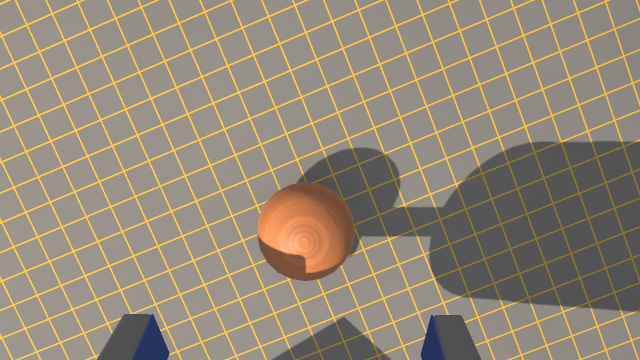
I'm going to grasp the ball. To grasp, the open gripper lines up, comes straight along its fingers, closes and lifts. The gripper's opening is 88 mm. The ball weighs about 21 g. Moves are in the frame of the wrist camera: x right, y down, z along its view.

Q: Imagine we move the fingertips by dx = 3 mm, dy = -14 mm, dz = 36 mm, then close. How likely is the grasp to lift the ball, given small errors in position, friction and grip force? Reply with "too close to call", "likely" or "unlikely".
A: too close to call
